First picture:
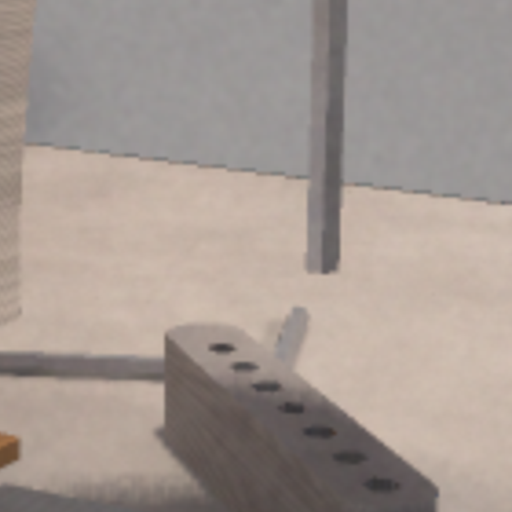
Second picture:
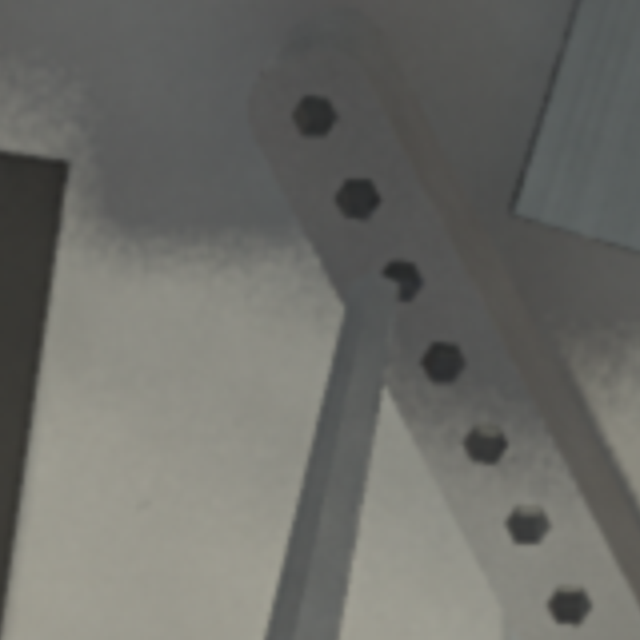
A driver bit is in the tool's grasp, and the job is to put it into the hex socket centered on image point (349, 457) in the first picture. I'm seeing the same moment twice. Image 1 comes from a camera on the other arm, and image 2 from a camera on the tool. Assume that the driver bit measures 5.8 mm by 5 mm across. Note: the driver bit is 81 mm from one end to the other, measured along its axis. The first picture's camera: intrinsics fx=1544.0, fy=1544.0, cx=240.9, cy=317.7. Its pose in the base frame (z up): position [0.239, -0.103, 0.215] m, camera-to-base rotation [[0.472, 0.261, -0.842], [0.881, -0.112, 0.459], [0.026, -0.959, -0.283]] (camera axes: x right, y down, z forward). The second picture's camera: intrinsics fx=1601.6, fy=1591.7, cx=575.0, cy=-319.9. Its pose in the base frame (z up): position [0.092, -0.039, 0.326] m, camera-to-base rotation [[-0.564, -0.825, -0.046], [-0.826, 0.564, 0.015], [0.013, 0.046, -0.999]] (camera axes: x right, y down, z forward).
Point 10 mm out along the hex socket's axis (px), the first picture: (352, 399)

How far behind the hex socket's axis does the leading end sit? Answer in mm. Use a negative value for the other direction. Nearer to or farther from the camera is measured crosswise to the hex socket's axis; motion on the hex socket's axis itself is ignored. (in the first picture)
-1.0

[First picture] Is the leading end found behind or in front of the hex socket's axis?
In front
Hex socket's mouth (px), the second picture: (357, 199)
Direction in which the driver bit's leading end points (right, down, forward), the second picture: [-0.03, -0.09, 1.00]
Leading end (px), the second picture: (374, 294)
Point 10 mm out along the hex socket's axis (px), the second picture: (347, 229)

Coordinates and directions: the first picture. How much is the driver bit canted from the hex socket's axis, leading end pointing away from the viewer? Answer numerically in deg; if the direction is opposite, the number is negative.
-3

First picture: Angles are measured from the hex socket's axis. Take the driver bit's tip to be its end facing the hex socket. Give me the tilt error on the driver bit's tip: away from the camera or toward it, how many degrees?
Toward the camera, 3°

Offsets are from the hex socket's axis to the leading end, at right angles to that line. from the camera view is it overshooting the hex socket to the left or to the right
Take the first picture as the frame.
to the left

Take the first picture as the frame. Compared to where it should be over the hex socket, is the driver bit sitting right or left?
left
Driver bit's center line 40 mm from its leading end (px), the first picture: (330, 9)
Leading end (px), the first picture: (322, 270)
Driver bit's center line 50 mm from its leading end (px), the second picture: (310, 599)
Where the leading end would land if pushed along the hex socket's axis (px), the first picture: (314, 457)
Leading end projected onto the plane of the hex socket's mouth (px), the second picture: (401, 190)

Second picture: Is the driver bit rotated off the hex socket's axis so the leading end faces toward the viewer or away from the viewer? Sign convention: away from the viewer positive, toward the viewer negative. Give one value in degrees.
-2

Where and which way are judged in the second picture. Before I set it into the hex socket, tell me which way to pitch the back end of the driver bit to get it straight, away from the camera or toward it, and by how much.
Toward the camera by 2°
